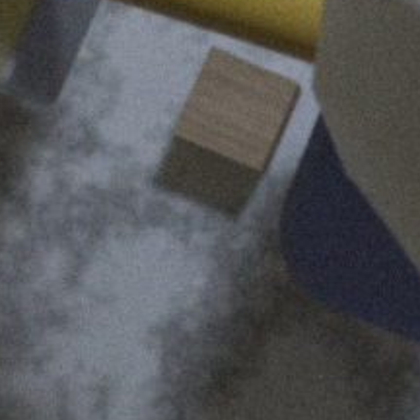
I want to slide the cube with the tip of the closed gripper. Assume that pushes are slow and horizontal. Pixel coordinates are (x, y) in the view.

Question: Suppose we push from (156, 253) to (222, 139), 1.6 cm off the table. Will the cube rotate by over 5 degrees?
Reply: No
